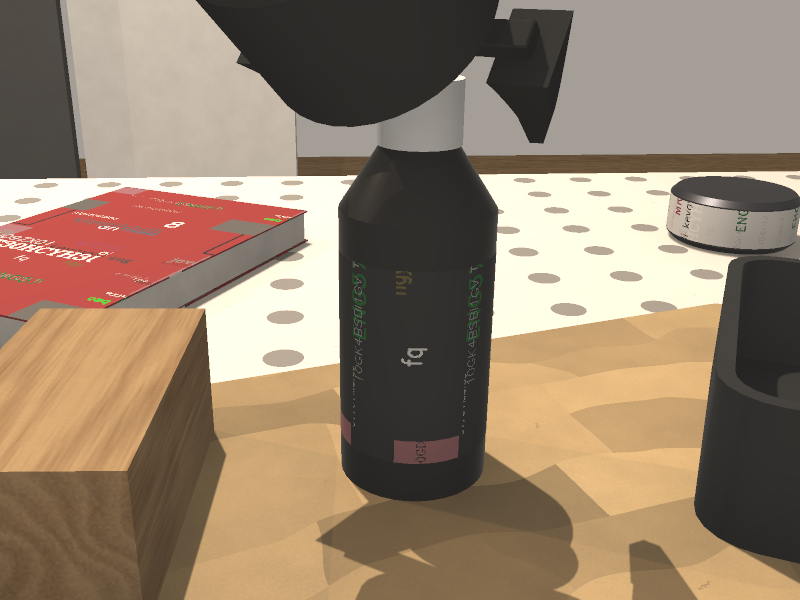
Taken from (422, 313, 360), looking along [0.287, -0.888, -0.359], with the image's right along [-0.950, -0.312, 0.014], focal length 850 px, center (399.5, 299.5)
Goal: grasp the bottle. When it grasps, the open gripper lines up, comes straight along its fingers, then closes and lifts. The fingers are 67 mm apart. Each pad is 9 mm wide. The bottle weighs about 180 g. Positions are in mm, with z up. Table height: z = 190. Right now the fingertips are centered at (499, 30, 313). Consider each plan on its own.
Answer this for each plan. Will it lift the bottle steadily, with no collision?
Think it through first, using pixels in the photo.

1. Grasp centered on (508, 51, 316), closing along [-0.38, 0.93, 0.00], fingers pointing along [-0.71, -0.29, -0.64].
Open fingertips: (389, 103) and (403, 137)
Their height above the table: 126 mm
Way in: clear.
The fingers overlap it by 11 mm from their tips.
Width at the pads: 25 mm
Once gripped, the pads press on it about 25° from head-on.
Weight: about 180 g
Center of mass: (415, 314)
The pads can hold that.
Answer: Yes

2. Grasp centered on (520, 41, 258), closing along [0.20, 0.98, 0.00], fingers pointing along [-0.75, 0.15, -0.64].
Open fingertips: (317, 304) and (415, 251)
Their height above the table: 68 mm
Way in: clear.
The fingers overlap it by 10 mm from their tips.
They meet a corner or a slope.
That's too steep for friction to hold.
Answer: No

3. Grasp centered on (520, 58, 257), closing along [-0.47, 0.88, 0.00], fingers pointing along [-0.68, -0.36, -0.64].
Open fingertips: (343, 261) and (367, 330)
Their height above the table: 67 mm
Way in: clear.
The fingers overlap it by 10 mm from their tips.
They meet a corner or a slope.
That's too steep for friction to hold.
Answer: No

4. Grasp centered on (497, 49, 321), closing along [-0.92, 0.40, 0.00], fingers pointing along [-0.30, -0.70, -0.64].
Open fingertips: (354, 94) and (518, 116)
Their height above the table: 131 mm
Way in: clear.
The fingers overlap it by 17 mm from their tips.
Width at the pads: 27 mm
Once gripped, the pads press on it head-on.
Weight: about 180 g
Center of mass: (415, 314)
The pads can hold that.
Answer: Yes

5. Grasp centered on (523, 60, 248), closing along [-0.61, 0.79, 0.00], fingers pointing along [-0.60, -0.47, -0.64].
Open fingertips: (319, 286) and (374, 357)
Their height above the table: 58 mm
Way in: clear.
The fingers overlap it by 6 mm from their tips.
They only catch its edge, so the first finger pushes it aside.
Answer: No
